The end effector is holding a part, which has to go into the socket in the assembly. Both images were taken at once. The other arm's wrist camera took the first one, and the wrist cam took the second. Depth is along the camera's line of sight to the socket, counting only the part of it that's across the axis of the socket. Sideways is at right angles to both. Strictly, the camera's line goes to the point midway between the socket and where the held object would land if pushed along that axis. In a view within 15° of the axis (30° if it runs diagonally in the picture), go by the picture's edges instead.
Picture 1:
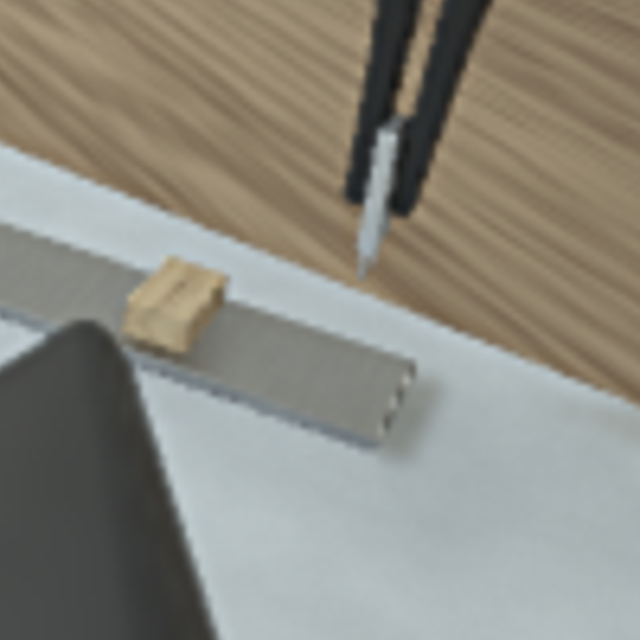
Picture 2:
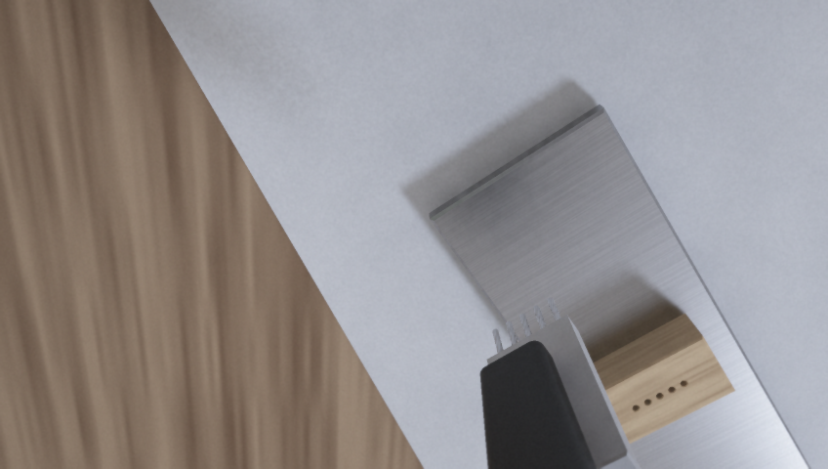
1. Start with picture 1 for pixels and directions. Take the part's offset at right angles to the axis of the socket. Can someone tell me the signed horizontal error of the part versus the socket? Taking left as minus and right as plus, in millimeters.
+38.6 mm
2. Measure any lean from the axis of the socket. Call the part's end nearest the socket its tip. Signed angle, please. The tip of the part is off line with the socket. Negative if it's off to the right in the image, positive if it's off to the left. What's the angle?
-3°
